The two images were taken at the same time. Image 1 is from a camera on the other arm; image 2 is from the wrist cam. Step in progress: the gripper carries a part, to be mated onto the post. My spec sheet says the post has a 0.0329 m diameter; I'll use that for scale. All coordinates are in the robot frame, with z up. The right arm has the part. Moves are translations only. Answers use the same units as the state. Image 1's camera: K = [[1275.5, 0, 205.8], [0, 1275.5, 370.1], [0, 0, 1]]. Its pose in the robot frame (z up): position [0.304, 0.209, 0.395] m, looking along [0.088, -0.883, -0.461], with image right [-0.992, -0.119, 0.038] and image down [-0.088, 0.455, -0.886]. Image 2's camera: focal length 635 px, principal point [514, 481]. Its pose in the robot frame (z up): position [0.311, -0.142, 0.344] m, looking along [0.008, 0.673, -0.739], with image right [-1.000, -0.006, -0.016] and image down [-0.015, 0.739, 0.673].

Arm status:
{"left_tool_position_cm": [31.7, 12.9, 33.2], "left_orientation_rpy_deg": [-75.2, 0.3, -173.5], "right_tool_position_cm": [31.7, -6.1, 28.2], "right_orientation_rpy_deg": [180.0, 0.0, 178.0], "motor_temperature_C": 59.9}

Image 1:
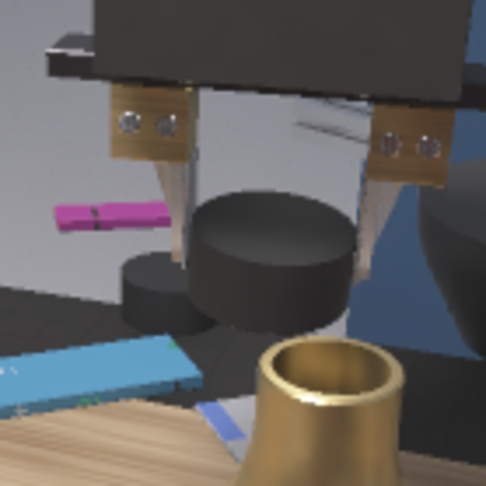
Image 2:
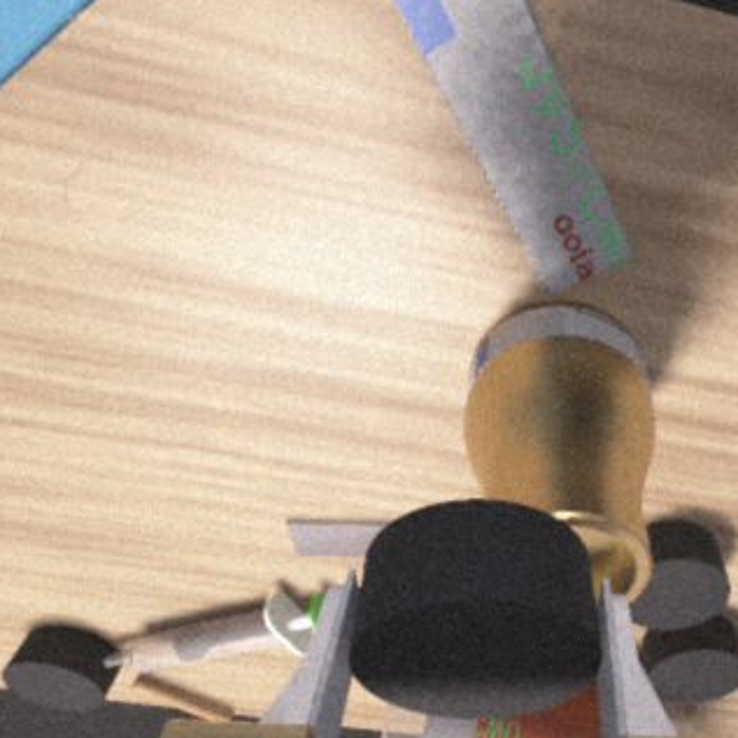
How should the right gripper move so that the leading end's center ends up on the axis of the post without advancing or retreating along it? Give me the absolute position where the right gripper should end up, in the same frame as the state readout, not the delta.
[30.1, -4.8, 28.2]
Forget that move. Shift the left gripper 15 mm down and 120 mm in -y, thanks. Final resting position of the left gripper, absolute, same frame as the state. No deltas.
[31.7, 0.9, 31.7]
